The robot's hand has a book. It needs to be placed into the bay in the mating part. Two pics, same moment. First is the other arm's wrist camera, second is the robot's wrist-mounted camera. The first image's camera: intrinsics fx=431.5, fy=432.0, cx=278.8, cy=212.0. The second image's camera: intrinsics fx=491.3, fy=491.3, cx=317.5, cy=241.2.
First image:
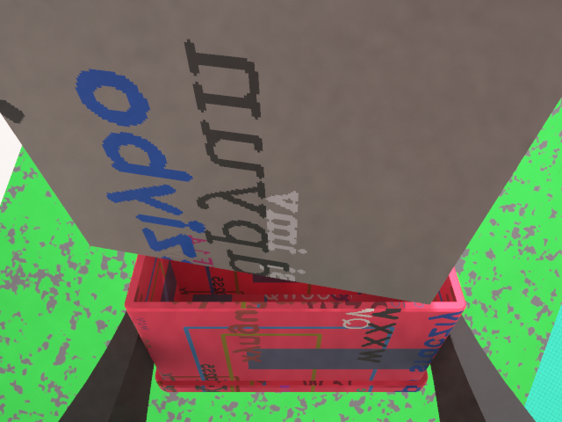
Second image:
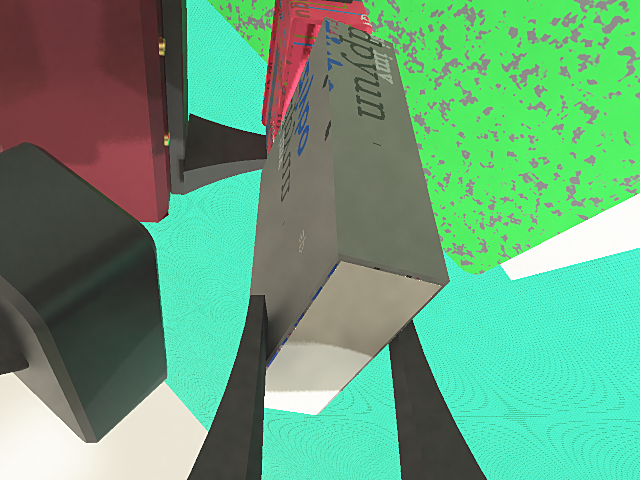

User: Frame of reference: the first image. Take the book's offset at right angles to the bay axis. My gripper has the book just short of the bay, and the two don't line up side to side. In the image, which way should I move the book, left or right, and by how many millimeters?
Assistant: Right, 5.7 mm

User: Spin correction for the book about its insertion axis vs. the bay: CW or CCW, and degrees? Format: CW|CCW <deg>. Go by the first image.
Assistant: CCW 11

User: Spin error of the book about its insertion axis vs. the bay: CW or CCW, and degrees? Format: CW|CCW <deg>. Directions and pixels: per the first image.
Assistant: CW 11

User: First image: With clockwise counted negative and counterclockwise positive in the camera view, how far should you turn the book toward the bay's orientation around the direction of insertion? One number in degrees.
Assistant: +11°

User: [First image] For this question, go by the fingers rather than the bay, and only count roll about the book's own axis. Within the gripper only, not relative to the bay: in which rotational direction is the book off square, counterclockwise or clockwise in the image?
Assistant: Clockwise

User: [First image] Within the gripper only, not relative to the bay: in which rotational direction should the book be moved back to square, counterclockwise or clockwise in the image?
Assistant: Counterclockwise

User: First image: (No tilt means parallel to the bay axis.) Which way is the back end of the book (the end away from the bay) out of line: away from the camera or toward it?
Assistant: Toward it

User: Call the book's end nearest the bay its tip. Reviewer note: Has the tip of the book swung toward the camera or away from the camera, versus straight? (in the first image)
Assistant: The tip has swung 5° away from the camera.
